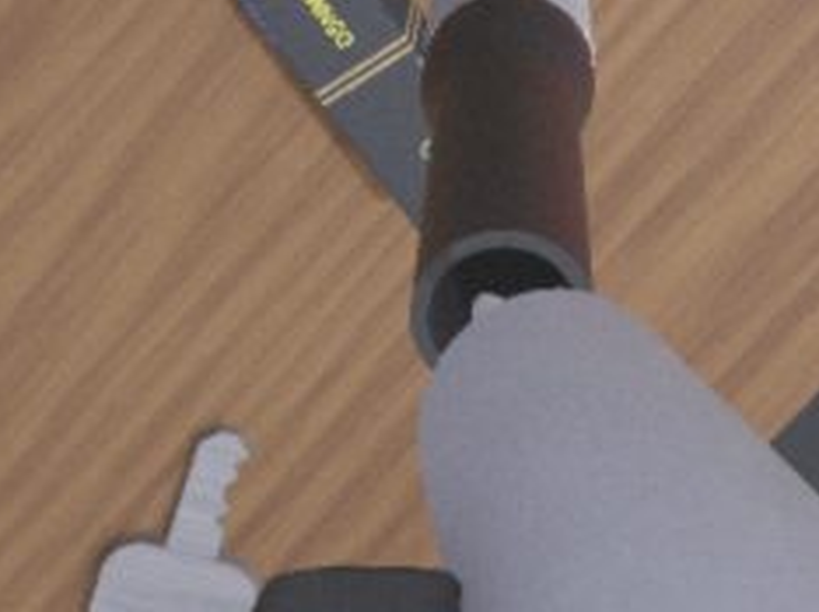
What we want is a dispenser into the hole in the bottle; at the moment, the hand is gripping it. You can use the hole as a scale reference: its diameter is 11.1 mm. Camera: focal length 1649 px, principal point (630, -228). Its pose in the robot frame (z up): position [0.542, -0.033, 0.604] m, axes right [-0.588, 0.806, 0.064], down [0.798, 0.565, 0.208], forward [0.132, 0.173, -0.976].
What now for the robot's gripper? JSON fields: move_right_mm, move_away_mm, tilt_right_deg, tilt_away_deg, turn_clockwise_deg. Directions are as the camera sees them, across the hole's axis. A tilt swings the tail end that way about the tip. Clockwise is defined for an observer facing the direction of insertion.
{"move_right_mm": 1.2, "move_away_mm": 2.7, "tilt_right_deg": -6, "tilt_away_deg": 20, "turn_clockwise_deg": 0}
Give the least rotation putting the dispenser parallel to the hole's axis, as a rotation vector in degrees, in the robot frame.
[-6, 20, 0]
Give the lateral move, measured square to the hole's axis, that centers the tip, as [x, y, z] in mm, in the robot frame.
[1.6, 2.5, 0.0]
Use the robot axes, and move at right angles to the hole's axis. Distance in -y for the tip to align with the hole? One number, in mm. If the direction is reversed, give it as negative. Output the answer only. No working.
-2.5
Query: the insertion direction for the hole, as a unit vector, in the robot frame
[0.00, 0.00, -1.00]
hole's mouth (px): (502, 315)
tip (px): (486, 306)
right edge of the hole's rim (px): (577, 316)
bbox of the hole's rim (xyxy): [427, 246, 577, 382]
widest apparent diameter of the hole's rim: 150 px
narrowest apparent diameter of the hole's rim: 135 px
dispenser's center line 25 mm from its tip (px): (530, 387)
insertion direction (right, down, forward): [-0.06, -0.21, 0.98]
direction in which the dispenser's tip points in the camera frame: [-0.18, 0.13, 0.97]
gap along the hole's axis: 3.5 mm
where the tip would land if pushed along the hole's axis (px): (487, 281)
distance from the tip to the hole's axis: 3.0 mm
